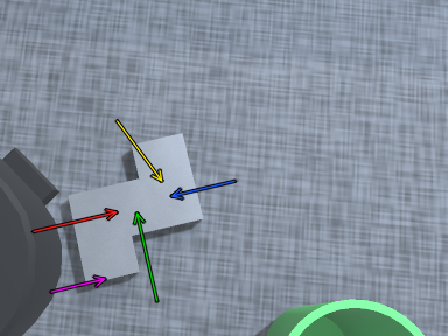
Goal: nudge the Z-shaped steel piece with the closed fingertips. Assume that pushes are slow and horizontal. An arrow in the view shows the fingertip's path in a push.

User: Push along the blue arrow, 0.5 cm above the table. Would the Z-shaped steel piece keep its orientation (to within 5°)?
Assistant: Yes.
